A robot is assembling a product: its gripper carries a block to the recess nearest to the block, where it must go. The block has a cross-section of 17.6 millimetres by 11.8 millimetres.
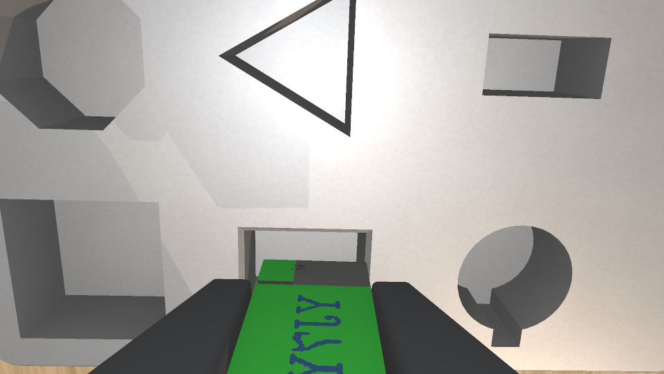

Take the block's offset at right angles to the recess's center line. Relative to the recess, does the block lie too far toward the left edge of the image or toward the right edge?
It lies too far toward the right edge.

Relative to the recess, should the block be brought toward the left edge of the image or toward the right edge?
It should be brought toward the left edge.

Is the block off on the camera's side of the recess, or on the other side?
the camera's side
